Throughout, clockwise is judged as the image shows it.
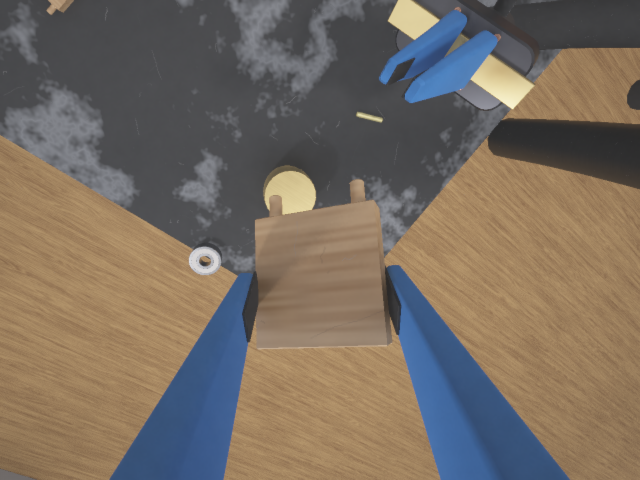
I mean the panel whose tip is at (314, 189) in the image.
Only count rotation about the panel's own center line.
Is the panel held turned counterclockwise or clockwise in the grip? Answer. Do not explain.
counterclockwise
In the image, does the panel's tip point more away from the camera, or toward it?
away
